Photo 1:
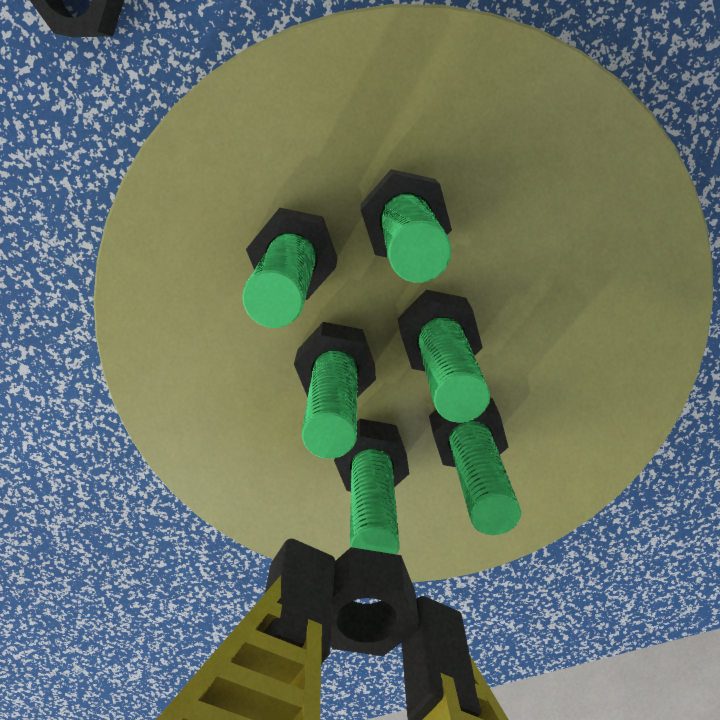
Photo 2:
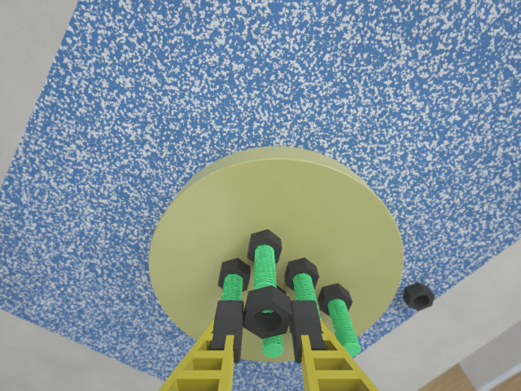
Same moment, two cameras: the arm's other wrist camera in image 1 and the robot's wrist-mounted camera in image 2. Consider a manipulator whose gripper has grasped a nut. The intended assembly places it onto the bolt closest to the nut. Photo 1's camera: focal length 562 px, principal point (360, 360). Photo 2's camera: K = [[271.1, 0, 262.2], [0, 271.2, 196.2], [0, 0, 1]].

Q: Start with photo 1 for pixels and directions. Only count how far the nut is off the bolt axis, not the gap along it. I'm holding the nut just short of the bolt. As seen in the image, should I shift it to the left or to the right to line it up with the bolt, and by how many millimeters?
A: To the right, 1.7 mm
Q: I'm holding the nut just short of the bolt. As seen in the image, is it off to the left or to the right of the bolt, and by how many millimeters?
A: To the left, 1.7 mm
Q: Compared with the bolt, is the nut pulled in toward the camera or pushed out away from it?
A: Pushed out
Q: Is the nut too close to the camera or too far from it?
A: Too far
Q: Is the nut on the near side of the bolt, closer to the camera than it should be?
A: No
